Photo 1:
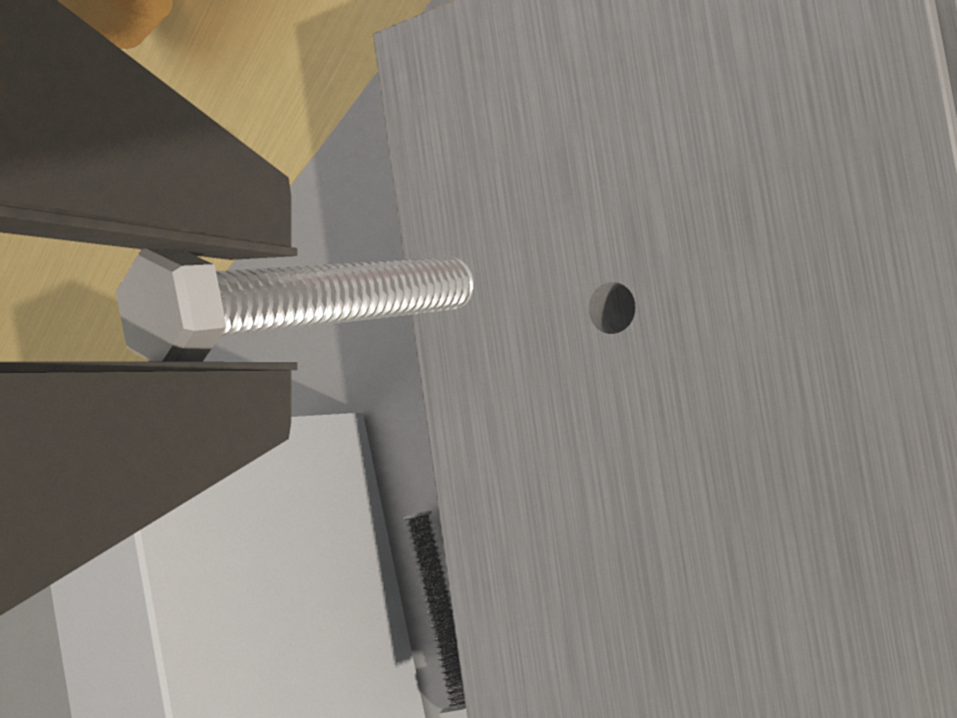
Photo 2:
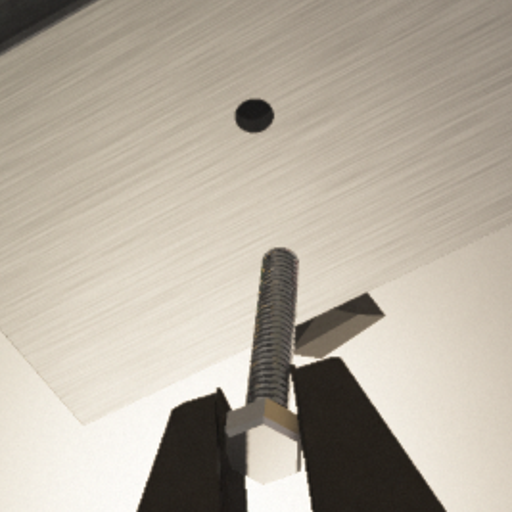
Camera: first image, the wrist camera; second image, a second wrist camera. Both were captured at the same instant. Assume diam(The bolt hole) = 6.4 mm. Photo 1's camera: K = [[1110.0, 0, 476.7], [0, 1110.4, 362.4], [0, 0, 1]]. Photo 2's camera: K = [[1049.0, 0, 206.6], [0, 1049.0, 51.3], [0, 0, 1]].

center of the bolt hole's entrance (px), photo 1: (611, 308)
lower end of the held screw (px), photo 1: (454, 283)
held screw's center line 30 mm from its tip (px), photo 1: (197, 305)
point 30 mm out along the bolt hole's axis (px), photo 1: (481, 295)
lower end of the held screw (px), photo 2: (280, 261)
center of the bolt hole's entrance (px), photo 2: (254, 115)
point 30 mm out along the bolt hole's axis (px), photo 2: (267, 221)
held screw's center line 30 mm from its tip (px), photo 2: (265, 424)
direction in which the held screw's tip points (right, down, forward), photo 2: [0.12, -0.39, 0.92]
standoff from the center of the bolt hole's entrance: 37 mm
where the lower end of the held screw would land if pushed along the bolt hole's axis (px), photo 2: (262, 122)
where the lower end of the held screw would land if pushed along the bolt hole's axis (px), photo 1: (624, 301)
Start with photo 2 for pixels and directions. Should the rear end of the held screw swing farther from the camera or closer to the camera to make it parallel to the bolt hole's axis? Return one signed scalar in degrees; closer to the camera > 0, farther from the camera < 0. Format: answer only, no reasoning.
-3
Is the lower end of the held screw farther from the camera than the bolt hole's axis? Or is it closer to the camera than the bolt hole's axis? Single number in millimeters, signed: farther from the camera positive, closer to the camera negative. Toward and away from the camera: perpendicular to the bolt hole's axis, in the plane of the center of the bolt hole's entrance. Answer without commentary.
1
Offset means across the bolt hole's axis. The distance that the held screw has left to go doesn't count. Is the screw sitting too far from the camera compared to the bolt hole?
Yes
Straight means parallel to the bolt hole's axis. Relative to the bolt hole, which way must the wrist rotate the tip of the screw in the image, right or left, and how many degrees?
Left, 7 degrees
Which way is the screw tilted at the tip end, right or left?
Right
